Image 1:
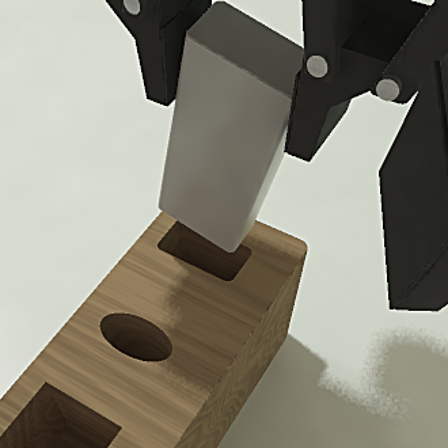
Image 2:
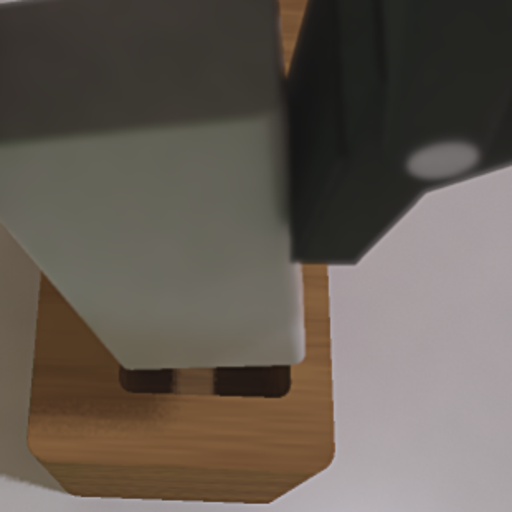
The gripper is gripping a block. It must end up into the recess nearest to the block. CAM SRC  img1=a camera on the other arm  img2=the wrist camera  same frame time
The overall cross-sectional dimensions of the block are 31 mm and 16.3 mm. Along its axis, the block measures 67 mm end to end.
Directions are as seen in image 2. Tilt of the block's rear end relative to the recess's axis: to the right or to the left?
left
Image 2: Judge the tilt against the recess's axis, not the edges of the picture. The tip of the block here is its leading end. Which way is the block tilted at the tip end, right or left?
Right
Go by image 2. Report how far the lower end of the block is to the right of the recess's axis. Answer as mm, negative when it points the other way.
-0.3
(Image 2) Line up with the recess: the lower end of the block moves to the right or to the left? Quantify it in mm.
0.3 mm right
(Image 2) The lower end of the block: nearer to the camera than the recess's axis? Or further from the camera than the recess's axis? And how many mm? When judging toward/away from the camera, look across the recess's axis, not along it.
0.3 mm nearer
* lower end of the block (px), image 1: (205, 215)
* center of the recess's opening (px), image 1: (204, 248)
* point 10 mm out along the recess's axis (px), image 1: (204, 230)
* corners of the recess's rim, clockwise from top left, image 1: (180, 216), (254, 250), (230, 283), (154, 247)
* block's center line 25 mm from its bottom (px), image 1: (220, 166)
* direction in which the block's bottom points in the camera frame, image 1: [-0.14, 0.36, 0.92]
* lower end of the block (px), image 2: (210, 321)
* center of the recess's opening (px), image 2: (205, 350)
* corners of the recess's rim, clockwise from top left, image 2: (122, 303), (289, 309), (291, 398), (118, 392)
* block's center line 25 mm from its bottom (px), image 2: (184, 259)
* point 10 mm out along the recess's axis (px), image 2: (209, 334)
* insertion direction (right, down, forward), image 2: [0.02, 0.31, 0.95]
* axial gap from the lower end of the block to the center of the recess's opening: 17.5 mm
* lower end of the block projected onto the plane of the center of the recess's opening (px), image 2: (203, 351)
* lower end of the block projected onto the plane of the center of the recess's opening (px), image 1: (205, 248)
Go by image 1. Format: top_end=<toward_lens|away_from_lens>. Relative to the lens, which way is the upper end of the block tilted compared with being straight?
top_end=toward_lens
